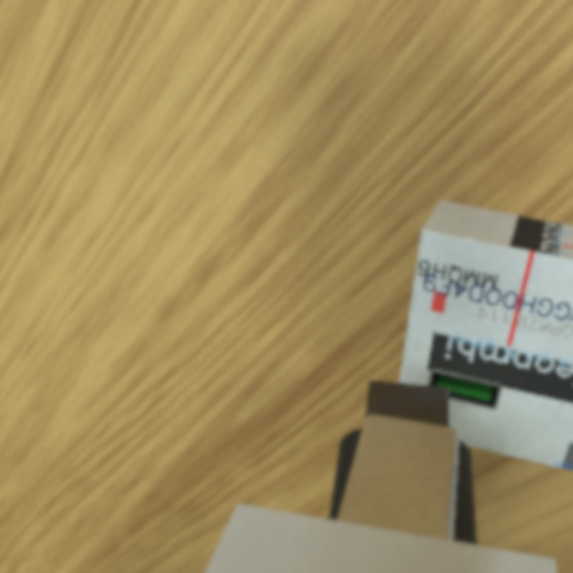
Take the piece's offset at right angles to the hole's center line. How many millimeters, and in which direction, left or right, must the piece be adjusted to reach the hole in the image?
8.4 mm, right
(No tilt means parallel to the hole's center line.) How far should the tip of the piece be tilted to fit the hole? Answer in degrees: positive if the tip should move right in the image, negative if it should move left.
+13°
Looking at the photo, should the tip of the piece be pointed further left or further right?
It should be pointed further right.
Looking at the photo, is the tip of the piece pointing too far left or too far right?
It's pointing too far left.
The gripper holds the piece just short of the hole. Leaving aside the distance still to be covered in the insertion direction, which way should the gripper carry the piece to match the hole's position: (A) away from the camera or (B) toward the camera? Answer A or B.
A
